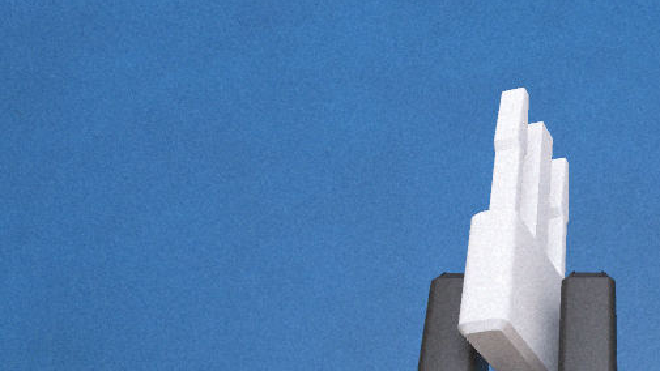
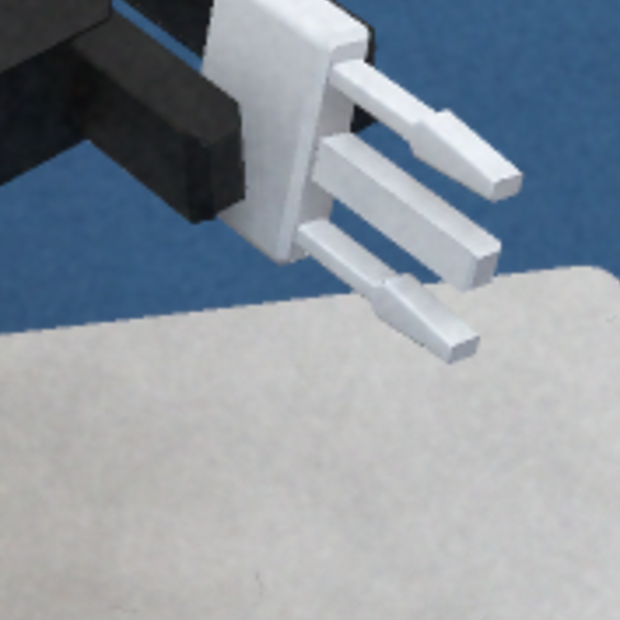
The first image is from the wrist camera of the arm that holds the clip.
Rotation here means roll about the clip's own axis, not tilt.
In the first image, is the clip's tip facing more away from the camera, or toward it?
Away
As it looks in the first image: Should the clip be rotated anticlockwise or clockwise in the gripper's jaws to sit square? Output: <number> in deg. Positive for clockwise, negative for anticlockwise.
+16
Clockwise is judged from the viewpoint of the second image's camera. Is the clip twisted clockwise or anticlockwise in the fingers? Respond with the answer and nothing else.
Clockwise
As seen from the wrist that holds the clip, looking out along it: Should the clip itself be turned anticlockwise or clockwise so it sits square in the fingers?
Clockwise
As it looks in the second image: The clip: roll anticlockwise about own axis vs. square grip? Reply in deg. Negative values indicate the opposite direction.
-16
